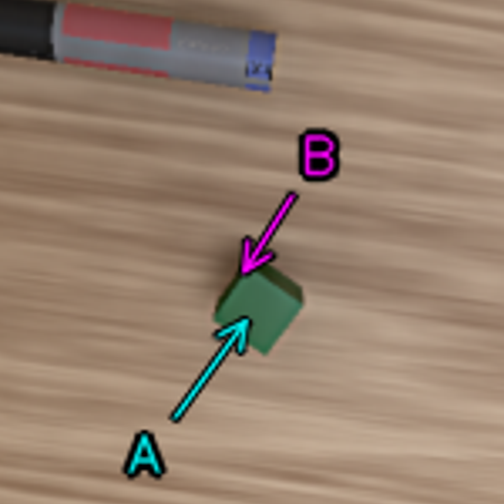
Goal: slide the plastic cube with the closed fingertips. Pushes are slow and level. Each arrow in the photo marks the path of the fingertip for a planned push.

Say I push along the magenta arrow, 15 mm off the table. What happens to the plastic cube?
It slides, and turns counterclockwise by about 40° (seen from above).
